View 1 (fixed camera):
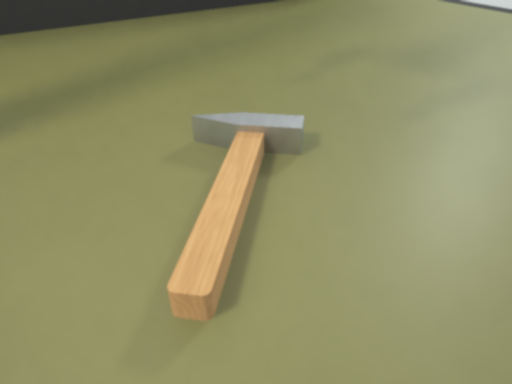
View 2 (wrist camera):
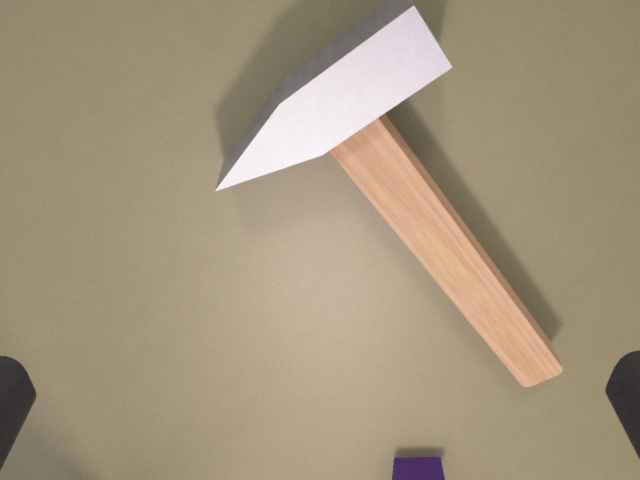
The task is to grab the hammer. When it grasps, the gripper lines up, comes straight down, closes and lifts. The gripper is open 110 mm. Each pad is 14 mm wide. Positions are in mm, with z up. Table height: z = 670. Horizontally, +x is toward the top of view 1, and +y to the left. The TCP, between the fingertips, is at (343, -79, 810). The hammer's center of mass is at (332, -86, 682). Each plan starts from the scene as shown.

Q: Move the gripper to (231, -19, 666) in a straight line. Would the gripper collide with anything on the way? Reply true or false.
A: true

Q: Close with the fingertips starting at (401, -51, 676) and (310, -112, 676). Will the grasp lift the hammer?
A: Yes.

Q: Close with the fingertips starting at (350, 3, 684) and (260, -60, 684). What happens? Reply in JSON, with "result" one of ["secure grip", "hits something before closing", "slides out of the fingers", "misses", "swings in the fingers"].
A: {"result": "hits something before closing"}

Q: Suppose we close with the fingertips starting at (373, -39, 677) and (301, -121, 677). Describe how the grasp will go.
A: It's held firmly, and lifts cleanly.

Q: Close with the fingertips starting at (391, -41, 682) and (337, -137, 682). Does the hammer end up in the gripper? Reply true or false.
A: false

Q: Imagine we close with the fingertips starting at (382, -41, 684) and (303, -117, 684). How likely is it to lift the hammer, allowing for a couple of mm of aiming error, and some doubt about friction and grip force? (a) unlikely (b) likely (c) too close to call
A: c

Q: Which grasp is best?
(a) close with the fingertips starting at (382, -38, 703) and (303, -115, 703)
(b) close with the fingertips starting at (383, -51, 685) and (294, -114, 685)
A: (b)

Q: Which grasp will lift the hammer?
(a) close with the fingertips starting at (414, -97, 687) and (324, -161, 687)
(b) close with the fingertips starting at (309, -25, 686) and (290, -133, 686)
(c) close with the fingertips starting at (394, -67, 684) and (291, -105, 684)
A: (c)
